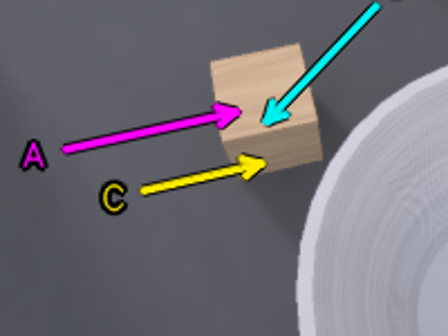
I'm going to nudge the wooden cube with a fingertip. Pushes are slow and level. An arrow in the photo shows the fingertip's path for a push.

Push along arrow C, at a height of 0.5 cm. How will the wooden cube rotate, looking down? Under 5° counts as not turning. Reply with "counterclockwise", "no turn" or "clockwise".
counterclockwise
